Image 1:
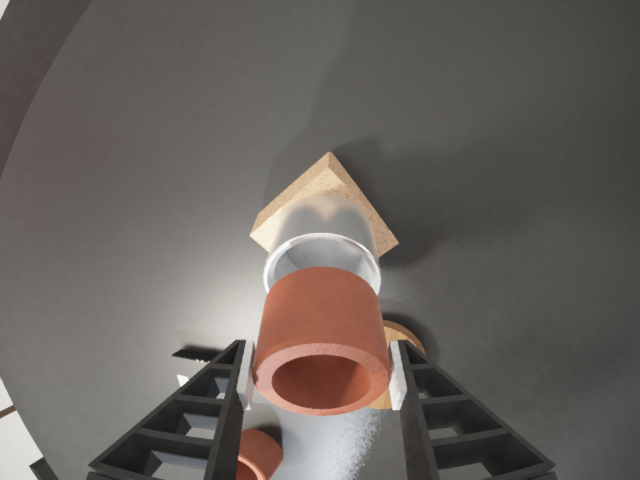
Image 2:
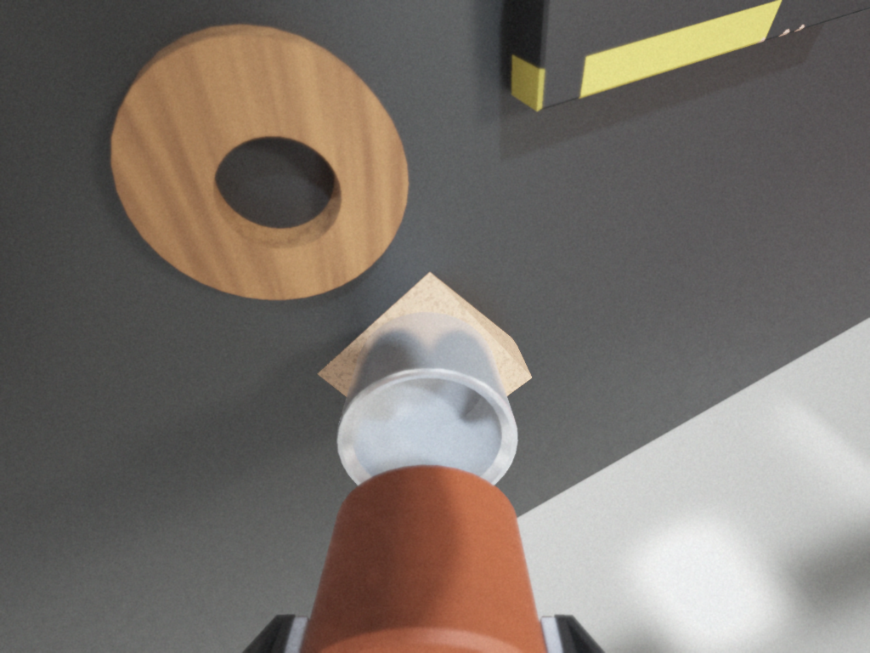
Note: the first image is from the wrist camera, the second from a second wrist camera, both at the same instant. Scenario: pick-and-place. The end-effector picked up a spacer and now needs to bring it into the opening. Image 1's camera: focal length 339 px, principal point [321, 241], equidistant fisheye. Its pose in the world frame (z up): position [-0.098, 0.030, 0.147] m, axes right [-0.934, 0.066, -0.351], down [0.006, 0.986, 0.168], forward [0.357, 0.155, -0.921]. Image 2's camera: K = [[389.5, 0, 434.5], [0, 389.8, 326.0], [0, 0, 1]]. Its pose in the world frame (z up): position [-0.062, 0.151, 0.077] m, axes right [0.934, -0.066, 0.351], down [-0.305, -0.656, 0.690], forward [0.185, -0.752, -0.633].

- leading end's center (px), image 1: [321, 312]
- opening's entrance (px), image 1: [322, 284]
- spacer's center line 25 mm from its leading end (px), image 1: [321, 380]
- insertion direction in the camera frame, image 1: [0.03, -0.53, 0.84]
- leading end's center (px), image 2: [426, 532]
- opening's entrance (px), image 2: [427, 447]
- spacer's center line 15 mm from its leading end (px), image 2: [425, 617]
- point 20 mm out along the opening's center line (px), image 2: [429, 522]
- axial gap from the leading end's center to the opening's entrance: 19 mm
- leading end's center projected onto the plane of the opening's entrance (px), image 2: [425, 461]
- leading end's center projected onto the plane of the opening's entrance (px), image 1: [323, 275]

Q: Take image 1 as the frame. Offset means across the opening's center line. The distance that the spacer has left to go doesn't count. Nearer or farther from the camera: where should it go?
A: farther

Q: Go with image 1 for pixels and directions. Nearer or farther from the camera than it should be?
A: nearer

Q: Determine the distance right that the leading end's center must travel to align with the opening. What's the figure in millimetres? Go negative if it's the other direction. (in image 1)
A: 0

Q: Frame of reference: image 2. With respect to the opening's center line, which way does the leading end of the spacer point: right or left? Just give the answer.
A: right

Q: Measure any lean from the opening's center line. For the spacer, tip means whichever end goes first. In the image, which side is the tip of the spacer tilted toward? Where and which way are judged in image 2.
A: Right
